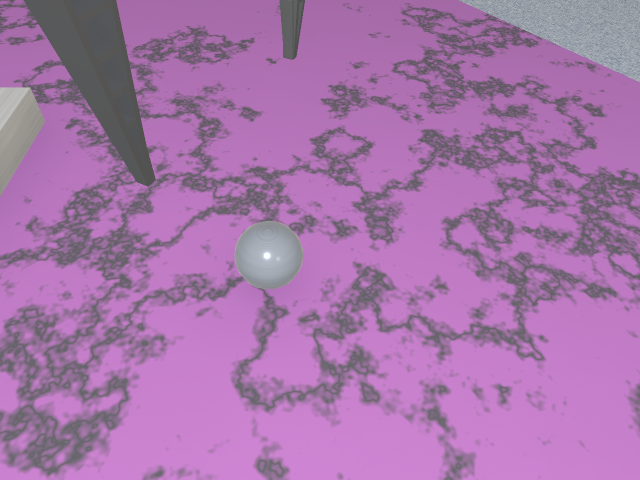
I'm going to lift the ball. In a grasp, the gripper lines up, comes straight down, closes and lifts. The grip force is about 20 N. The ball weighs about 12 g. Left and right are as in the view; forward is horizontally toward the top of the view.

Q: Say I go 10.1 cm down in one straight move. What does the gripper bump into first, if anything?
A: The table
